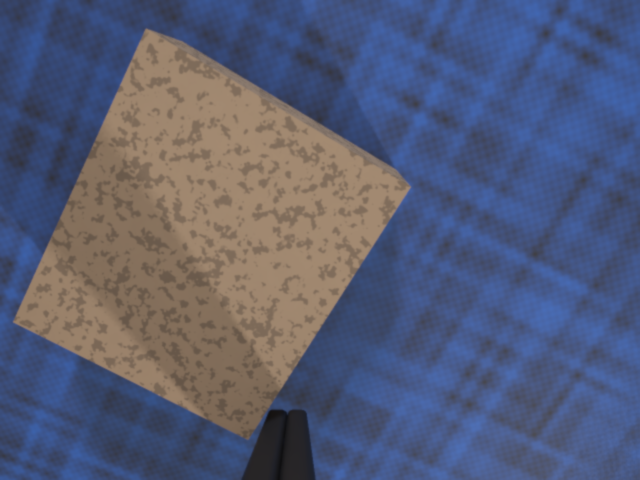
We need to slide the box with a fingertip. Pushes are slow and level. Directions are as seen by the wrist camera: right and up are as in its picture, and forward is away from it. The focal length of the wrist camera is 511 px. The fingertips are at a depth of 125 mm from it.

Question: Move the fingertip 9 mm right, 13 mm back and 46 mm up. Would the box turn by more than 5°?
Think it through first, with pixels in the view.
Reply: The push goes from [288, 433] to [327, 244].
In the view, it goes mostly up.
The center of mass is at [215, 241]. Projected to the push's height, it's at [211, 246].
The push's line passes right of the center of mass.
Pushing up, right of the center of mass, turns it counterclockwise.
Answer: Yes
